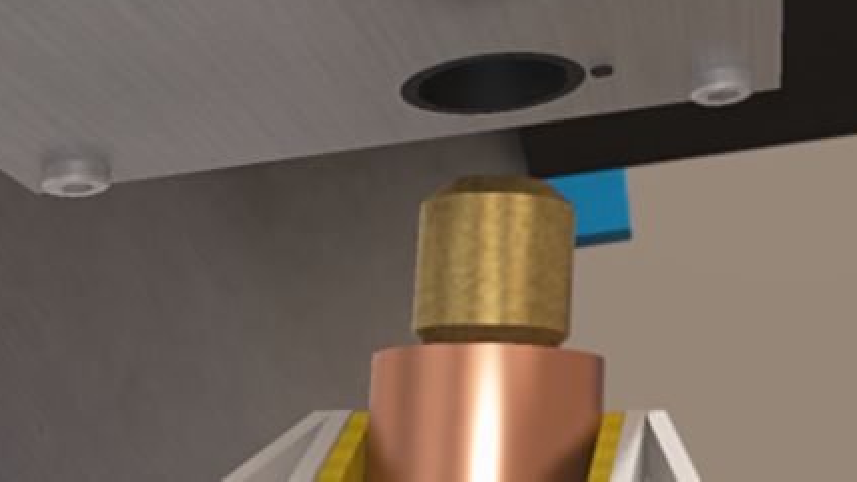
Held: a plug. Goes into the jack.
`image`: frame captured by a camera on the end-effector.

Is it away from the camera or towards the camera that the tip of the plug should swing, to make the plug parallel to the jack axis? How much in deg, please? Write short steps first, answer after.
If it were straight, the plug would be seen about 74° from end-on
It's seen about 78° from end-on
Its back end leans 78 - 74 = 4° away from the camera, so its tip points towards the camera
Answer: Away, 4°
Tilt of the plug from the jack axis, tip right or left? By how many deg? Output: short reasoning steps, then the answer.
Tip at (500, 186)
20 mm back along its center line: (486, 437)
If it were straight, that would be at (523, 433)
The difference has a component of 37.6 px left
At about 12.98 px/mm, that's 37.6 / 12.98 = 2.9 mm
Its back end leans asin(2.9 / 20) = 8° that way, so its tip points right
Answer: Right, 8°
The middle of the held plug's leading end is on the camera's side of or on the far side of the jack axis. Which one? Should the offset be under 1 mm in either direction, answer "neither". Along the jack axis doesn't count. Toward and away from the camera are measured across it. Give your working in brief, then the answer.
Tip at (500, 186), jack at (494, 84)
Gap along the axis ≈ 9.9 mm
Pushed straight in, it lands at (490, 73)
Its miss has a component of 11.7 px towards the camera
Scale that way ≈ 3.83 px/mm
Offset = 11.7 / 3.83 = 3.1 mm
Answer: Camera's side
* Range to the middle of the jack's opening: 15.4 cm
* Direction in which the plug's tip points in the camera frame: [0.00, -0.94, 0.35]
